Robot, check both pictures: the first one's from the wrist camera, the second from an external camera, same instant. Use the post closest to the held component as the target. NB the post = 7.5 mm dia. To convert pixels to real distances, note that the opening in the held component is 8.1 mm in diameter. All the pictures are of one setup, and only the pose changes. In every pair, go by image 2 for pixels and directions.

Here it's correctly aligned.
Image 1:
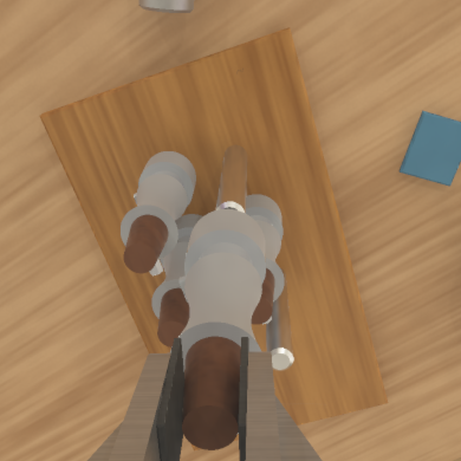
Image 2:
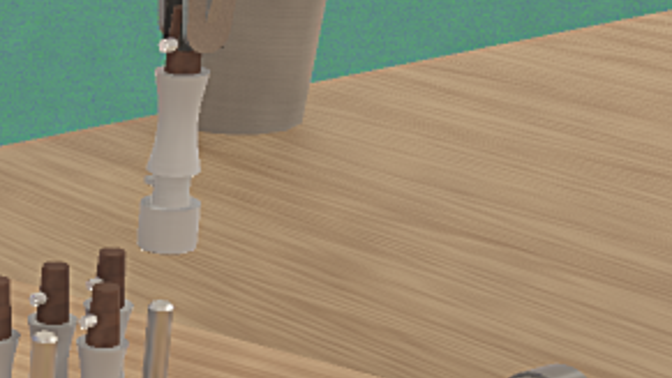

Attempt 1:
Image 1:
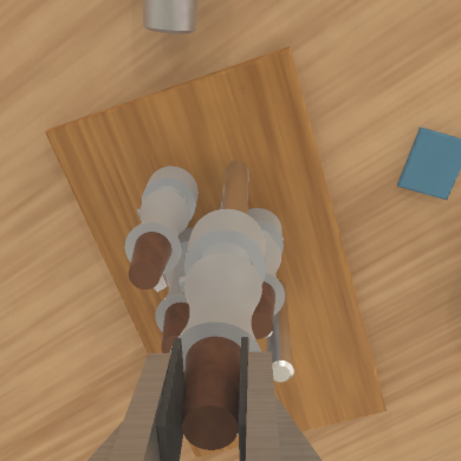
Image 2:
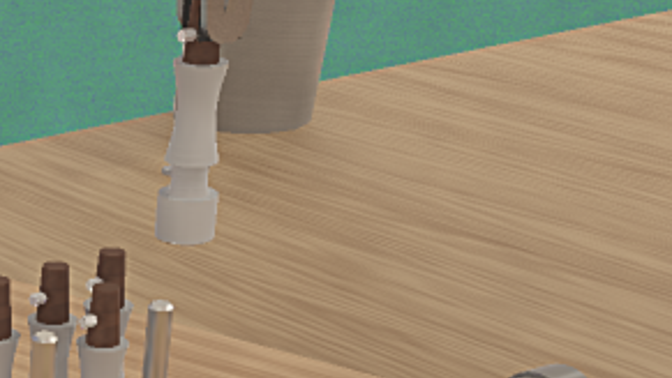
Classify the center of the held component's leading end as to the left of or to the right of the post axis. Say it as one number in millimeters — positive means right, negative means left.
4.7
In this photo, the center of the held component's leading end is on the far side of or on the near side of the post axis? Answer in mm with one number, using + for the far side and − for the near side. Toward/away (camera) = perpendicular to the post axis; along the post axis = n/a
2.8

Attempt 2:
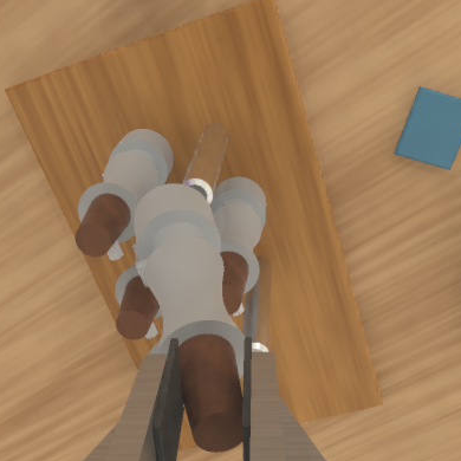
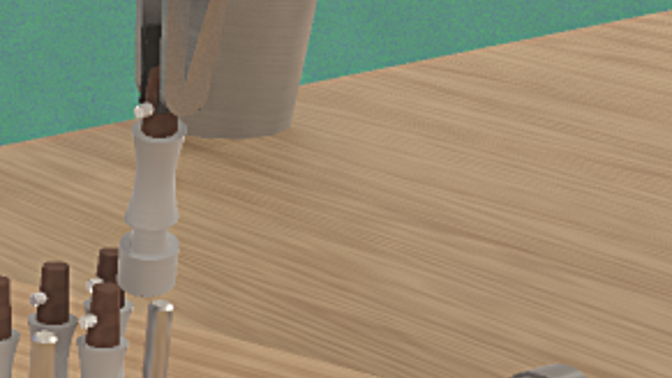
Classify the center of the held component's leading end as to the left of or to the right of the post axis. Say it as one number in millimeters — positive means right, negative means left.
-4.9
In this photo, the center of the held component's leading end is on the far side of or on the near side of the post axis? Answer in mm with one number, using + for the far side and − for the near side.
2.4
